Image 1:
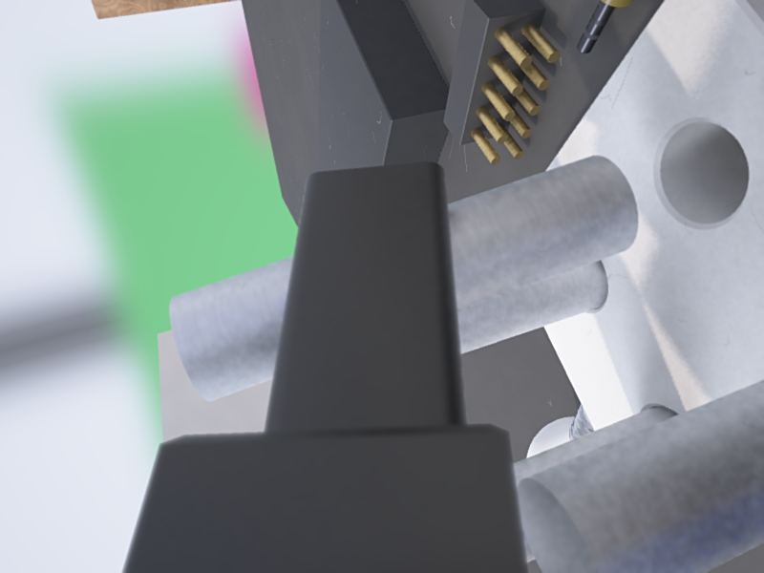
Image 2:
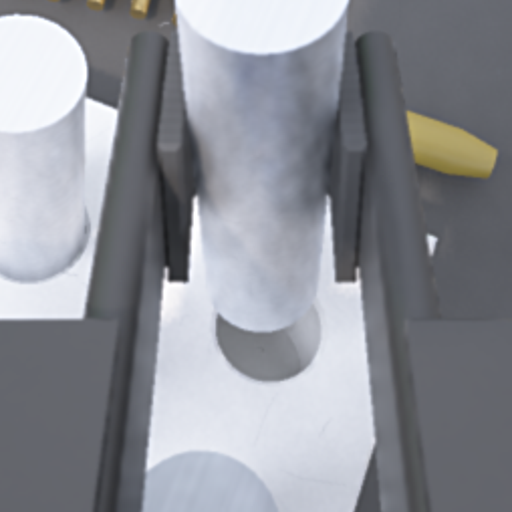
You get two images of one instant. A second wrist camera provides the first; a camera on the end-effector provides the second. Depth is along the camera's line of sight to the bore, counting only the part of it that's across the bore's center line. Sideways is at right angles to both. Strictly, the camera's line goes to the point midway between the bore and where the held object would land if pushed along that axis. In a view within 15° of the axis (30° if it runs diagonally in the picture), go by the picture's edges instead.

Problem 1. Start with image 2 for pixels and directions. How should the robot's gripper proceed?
Tilt the gripped rod's back end 8° right, pivoting on its tip. Shift the gripped rod 3.5 mm right and 0.7 mm to the near side. Then slide it straight in.
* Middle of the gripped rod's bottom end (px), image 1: [604, 204]
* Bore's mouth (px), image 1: [696, 175]
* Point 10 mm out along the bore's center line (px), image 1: [641, 190]
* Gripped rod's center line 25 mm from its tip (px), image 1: [446, 259]
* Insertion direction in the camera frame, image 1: [0.93, -0.27, 0.25]
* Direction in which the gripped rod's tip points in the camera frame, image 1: [0.94, -0.33, 0.11]
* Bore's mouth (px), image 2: [269, 326]
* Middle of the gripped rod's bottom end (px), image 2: [262, 276]
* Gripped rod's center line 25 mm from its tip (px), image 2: [262, 185]
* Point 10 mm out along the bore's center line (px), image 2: [280, 302]
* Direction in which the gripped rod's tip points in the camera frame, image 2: [0.00, 0.56, 0.83]
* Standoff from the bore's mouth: 13.6 mm
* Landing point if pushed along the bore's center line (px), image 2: [248, 312]
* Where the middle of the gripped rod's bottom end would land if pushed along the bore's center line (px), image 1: [678, 184]
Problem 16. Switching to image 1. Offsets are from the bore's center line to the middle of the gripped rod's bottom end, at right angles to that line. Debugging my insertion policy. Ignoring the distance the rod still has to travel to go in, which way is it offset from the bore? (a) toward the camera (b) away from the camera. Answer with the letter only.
b
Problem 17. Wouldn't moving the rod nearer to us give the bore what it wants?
Yes
